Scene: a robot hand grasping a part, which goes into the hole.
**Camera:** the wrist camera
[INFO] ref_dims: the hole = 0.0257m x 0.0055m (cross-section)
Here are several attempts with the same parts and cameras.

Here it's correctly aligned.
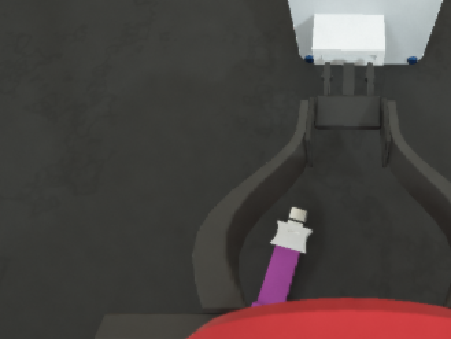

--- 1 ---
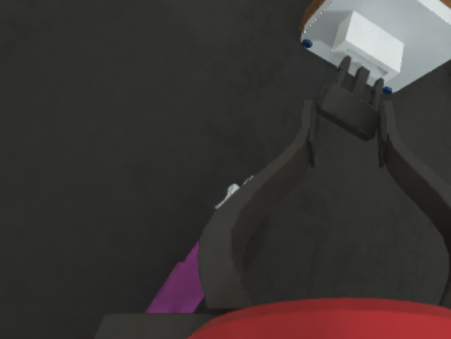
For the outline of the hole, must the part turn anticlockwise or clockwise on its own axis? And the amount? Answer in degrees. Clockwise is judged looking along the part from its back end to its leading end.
Clockwise, 1°

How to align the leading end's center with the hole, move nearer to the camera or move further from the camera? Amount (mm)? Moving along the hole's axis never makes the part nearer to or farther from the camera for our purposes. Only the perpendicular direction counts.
Further, 5.3 mm

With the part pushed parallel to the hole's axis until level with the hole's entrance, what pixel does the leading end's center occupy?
(367, 56)

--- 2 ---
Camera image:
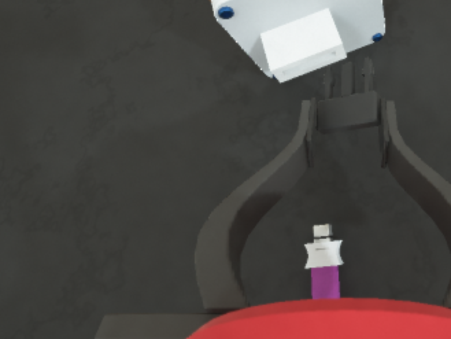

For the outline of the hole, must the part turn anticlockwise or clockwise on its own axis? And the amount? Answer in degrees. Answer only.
Clockwise, 15°

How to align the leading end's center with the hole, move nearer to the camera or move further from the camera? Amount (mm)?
Nearer, 6.0 mm

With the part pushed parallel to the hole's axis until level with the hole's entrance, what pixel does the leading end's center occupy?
(346, 57)
